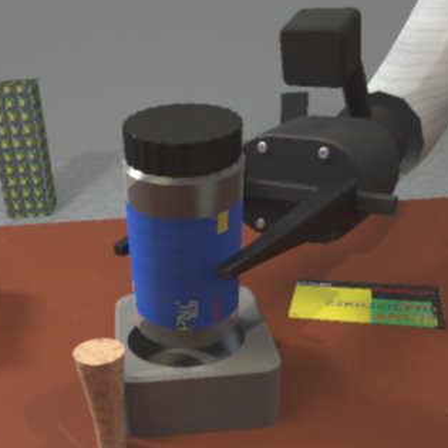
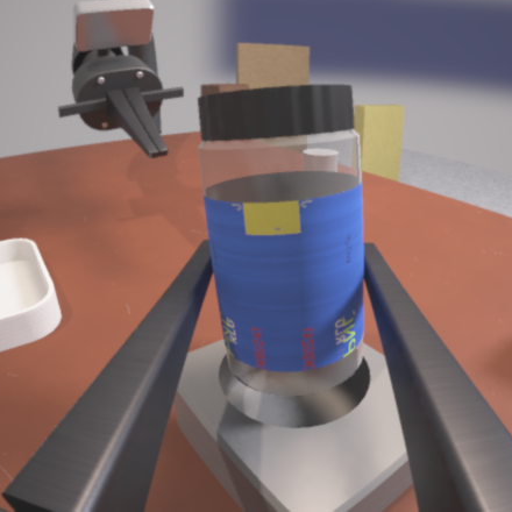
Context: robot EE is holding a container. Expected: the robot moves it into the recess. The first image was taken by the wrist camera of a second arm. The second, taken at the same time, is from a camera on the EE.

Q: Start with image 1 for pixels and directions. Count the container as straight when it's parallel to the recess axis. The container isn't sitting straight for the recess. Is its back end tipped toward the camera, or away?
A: Toward
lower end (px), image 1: [186, 320]

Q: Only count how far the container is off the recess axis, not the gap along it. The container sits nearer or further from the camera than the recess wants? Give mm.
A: Further, 1.1 mm.

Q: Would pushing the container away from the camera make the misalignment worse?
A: Yes
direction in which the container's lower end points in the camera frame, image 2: [0.08, 0.98, 0.21]
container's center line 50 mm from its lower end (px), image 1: [184, 219]
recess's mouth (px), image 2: [294, 370]
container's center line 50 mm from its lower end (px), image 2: [284, 220]

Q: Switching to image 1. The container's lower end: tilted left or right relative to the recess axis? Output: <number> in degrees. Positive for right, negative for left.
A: -1
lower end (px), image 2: [295, 357]
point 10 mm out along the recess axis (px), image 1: [184, 317]
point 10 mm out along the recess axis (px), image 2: [295, 350]
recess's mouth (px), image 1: [185, 336]
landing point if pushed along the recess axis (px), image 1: [187, 335]
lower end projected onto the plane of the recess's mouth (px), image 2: [294, 373]

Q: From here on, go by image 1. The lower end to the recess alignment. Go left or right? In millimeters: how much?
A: left, 0.9 mm

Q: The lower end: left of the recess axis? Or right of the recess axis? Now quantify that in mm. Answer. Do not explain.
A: right, 0.9 mm

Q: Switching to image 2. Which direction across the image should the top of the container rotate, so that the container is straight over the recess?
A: Right

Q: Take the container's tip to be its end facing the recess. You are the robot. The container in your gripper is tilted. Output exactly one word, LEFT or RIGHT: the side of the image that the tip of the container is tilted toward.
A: RIGHT
